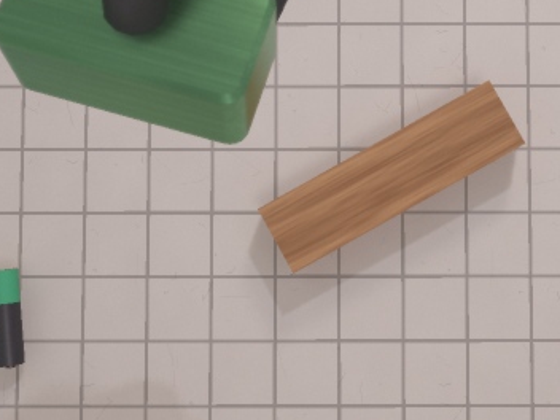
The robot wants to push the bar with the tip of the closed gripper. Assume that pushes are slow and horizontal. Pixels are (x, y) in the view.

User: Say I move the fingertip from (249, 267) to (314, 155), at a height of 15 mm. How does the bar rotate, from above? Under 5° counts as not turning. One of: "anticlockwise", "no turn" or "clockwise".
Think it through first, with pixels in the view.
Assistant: In the view, it goes mostly up.
The center of mass is at (391, 177).
The push's line passes left of the center of mass.
Pushing up, left of the center of mass, turns it clockwise.
Answer: clockwise
